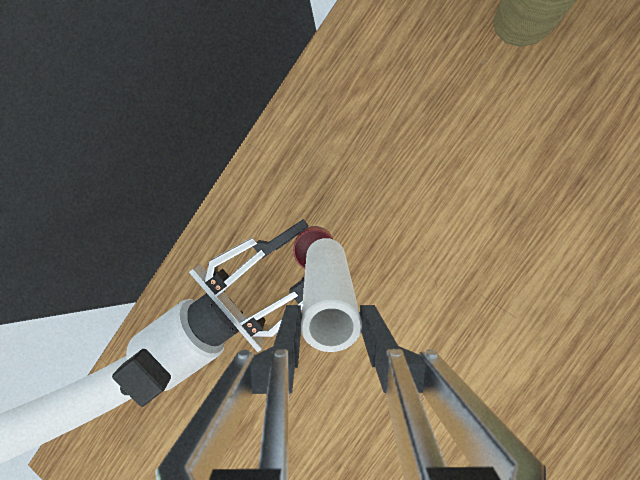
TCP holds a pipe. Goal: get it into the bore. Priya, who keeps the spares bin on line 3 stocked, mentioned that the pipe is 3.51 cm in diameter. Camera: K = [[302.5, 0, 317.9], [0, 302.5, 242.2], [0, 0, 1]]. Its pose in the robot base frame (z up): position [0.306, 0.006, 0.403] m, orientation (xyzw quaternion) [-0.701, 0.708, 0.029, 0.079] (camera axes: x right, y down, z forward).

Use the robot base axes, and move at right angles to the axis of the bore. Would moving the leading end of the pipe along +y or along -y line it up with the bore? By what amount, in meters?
0.010 m +y
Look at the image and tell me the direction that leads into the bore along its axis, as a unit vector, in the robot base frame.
[0.28, 0.16, -0.95]
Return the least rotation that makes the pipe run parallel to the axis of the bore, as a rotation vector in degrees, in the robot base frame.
[0, 7, 1]
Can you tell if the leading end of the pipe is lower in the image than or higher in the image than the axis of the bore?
higher
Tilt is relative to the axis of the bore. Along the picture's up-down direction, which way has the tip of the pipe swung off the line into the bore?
Upward
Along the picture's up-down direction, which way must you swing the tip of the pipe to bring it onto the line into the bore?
Downward
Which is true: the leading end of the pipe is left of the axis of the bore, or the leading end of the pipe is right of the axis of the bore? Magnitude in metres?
0.010 m right
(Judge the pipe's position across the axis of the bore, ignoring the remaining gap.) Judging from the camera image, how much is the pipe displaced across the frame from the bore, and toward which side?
10 mm toward the right
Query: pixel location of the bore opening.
(314, 250)
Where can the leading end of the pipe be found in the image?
(325, 256)
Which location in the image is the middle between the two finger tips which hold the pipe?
(330, 315)
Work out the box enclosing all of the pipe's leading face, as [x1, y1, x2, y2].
[306, 238, 345, 274]
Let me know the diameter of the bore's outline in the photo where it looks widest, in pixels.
40
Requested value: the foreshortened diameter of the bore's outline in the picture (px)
38
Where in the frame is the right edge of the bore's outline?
(334, 250)
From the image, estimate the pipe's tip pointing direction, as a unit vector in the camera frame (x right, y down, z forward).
[-0.01, -0.33, 0.94]
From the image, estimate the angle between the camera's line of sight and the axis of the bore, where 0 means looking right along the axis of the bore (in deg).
13
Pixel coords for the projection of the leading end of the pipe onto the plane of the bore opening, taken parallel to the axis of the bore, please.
(324, 248)
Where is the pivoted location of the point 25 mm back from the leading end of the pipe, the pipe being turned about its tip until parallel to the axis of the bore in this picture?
(326, 264)
